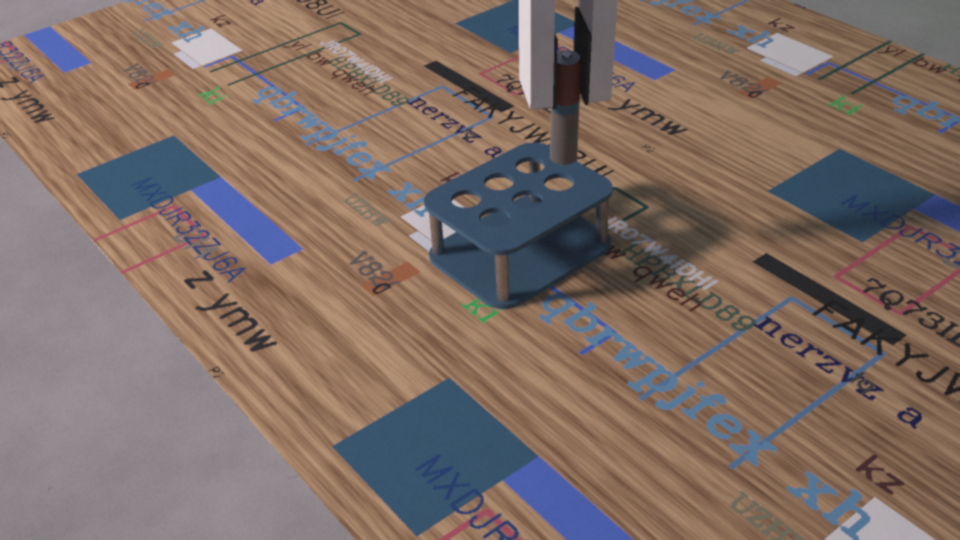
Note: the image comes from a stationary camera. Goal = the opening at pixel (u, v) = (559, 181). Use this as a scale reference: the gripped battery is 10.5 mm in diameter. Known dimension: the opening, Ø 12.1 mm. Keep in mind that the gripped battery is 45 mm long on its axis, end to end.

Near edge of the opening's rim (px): (559, 190)
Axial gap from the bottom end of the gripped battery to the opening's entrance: 19.8 mm
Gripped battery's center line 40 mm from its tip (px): (566, 67)
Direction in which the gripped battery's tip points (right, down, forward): [0.03, 0.73, 0.68]
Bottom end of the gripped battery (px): (563, 157)
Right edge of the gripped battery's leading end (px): (577, 157)
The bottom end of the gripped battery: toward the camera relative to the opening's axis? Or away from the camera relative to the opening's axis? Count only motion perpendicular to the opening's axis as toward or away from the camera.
Toward
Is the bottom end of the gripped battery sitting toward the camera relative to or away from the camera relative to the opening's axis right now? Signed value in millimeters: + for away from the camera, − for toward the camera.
-12.6
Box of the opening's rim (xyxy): [543, 173, 574, 190]
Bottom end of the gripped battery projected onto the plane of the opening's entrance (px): (563, 199)
